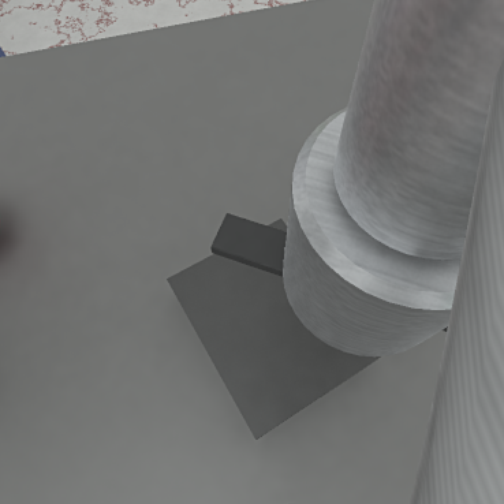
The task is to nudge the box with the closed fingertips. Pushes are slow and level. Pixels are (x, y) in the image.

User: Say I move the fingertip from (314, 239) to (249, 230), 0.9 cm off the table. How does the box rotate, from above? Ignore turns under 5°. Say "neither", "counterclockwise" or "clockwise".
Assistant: counterclockwise
